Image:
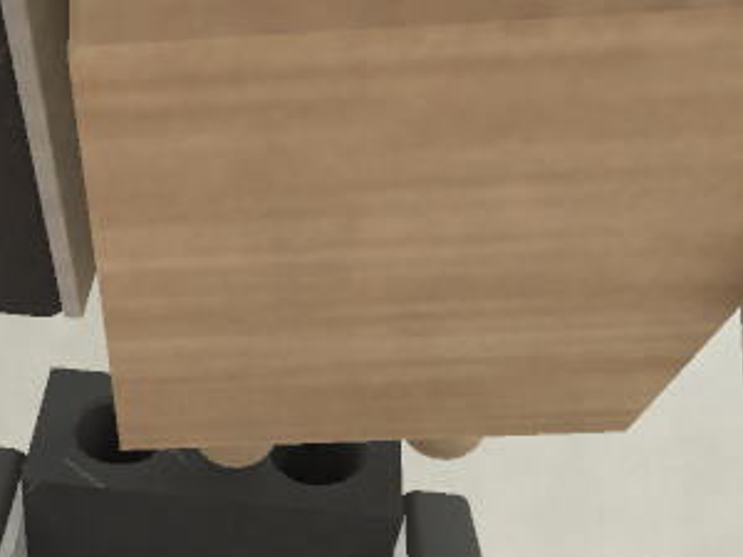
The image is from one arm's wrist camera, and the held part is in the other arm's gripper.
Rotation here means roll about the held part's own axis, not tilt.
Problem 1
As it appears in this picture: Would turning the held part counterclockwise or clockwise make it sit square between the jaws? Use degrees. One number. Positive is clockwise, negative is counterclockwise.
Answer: 12
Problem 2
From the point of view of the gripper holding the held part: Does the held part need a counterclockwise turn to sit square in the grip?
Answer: no
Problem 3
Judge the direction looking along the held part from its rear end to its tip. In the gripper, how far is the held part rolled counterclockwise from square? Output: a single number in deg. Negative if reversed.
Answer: 12
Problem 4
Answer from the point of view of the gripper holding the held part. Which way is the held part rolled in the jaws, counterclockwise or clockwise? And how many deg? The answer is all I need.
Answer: counterclockwise, 12°
